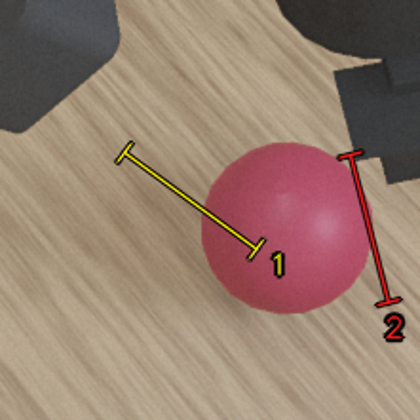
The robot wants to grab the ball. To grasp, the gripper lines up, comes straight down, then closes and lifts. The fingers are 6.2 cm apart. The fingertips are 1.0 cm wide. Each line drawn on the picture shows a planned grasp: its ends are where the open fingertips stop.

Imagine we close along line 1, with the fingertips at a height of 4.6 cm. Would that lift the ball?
No
